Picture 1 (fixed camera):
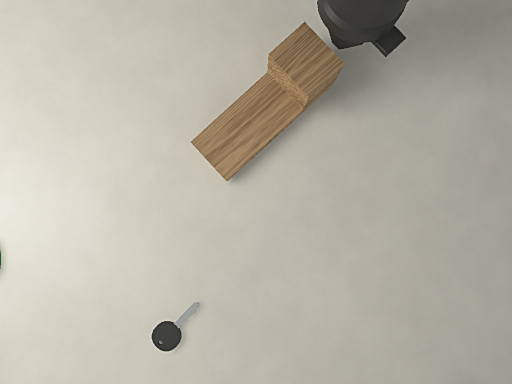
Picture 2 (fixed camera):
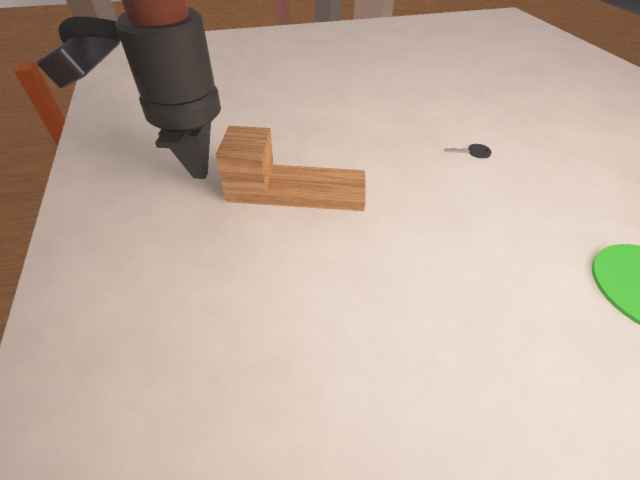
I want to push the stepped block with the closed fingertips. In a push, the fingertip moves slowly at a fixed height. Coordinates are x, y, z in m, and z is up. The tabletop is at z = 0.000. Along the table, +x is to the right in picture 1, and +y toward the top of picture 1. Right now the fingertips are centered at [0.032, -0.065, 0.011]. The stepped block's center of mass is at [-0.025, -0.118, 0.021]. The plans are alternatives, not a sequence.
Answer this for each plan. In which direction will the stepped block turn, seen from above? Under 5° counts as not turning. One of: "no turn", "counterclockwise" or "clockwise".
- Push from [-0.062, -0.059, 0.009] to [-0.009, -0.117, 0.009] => clockwise
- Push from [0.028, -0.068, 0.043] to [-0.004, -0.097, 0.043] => no turn
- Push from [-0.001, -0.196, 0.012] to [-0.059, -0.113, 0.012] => clockwise
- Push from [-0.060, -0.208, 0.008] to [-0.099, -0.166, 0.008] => clockwise
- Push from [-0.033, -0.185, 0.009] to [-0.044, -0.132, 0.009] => clockwise
